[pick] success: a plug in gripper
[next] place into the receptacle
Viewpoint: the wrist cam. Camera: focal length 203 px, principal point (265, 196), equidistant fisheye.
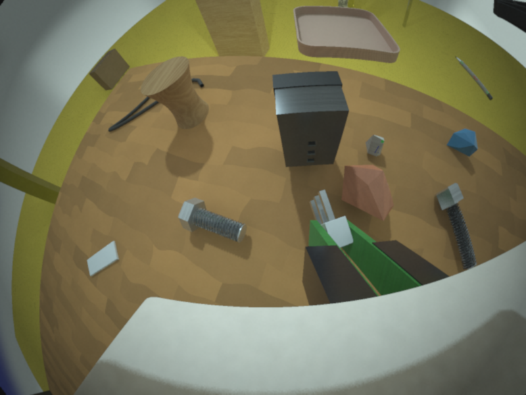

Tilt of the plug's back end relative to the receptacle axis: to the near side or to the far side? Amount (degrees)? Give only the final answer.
far side, 7°
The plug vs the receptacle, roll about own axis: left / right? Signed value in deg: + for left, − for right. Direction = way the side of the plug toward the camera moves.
-9
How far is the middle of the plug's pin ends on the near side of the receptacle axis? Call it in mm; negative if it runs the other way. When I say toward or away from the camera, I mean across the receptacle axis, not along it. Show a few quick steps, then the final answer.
Leading end at (316, 196), receptacle at (311, 152)
Gap along the axis ≈ 32.1 mm
Pushed straight in, it lands at (311, 152)
Its miss has a component of 0.0 px to the near side
Scale that way ≈ 0.68 px/mm
Offset = 0.0 / 0.68 = 0.0 mm
Answer: 0.0
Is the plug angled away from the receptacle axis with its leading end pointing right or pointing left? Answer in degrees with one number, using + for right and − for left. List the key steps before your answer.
Leading end at (316, 196)
20 mm back along its center line: (326, 225)
If it were straight, that would be at (318, 227)
The difference has a component of 7.7 px right
At about 1.57 px/mm, that's 7.7 / 1.57 = 4.9 mm
Its back end leans asin(4.9 / 20) = 14° that way, so its leading end points left
Answer: -14
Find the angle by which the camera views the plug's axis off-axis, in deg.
81°
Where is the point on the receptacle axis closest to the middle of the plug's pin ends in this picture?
(316, 196)
